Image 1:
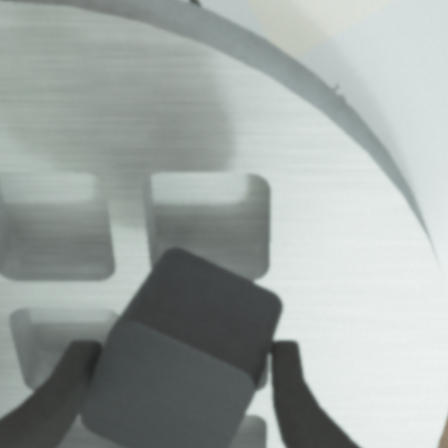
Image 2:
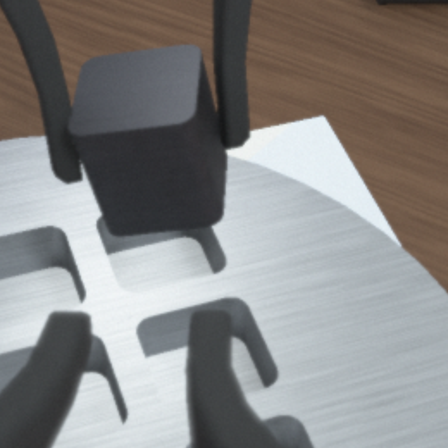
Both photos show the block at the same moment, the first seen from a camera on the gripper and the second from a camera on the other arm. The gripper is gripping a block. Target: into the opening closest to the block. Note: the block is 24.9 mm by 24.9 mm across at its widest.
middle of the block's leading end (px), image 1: (205,321)
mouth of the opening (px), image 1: (208,230)
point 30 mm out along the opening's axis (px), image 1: (201,316)
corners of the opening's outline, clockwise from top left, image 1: (140,172), (271,173), (270,281), (151,281)
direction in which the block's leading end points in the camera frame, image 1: [0.17, -0.53, 0.83]
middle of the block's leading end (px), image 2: (168,191)
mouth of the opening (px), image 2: (160,242)
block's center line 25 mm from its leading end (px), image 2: (138,97)
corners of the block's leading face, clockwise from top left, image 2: (118,159), (228,146), (223,226), (105,238)
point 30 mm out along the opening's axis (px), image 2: (158,146)
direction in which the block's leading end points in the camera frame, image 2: [0.17, 0.64, 0.75]
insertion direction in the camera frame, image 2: [-0.06, 0.61, 0.79]
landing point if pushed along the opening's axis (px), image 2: (169,262)
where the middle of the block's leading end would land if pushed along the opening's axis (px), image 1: (210,256)
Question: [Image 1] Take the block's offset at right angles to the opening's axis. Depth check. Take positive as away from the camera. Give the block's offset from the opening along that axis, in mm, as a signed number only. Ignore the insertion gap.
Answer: +6.5
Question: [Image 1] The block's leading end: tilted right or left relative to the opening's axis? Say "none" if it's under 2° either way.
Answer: right
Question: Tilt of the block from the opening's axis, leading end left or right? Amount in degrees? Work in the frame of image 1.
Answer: right, 12.0°
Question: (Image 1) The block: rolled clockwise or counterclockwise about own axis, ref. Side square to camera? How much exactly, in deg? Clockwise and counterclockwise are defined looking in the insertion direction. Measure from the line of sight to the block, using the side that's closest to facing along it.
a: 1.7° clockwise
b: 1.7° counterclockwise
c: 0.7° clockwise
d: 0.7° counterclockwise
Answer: b
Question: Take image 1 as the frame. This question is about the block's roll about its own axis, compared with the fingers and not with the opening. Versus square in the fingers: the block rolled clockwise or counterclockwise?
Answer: clockwise
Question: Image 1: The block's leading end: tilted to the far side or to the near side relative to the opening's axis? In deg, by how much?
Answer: far side, 5.9°
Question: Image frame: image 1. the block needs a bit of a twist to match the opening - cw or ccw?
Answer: ccw
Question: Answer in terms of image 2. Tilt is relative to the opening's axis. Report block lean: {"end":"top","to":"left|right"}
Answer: {"end":"top","to":"left"}
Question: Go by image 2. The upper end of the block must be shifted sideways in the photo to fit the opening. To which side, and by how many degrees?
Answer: Right, 12.9°
